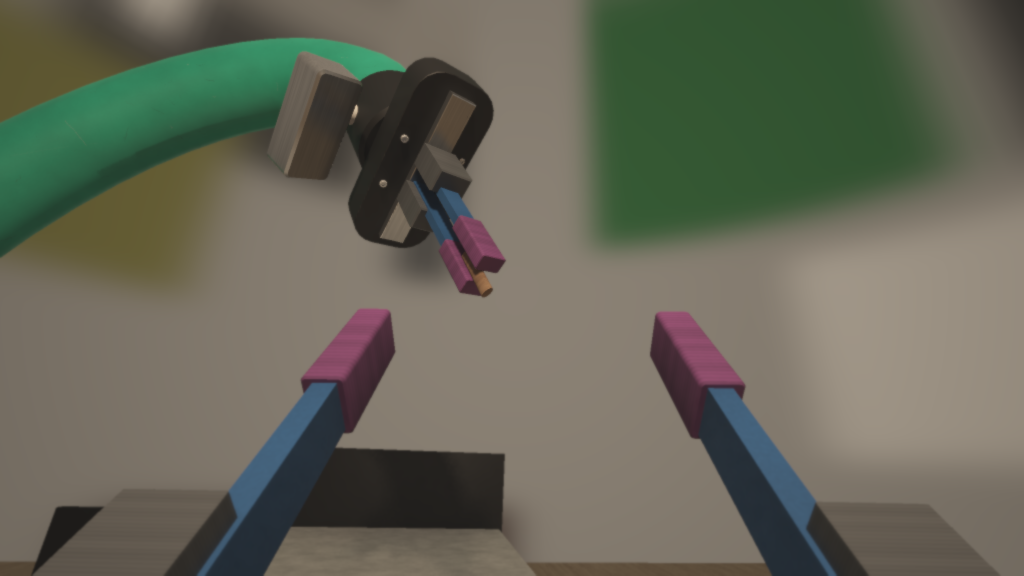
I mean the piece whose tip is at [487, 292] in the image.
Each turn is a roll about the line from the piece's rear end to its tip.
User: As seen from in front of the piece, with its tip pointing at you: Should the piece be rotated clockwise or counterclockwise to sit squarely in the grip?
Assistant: Counterclockwise

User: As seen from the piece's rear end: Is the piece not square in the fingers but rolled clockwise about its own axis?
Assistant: No

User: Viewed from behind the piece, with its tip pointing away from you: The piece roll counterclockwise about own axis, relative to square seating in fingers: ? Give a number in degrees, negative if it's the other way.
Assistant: +17

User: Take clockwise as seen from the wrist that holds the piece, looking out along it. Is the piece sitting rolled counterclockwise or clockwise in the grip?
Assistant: Counterclockwise
